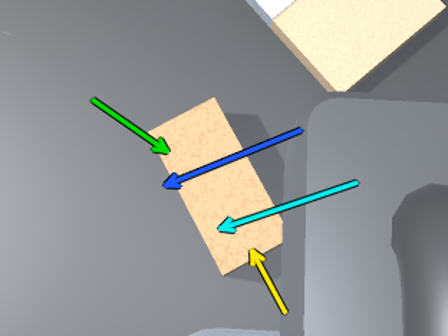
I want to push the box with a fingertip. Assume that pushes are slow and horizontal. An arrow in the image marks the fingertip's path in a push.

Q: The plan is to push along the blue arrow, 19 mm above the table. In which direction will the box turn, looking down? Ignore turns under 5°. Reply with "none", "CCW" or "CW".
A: CCW
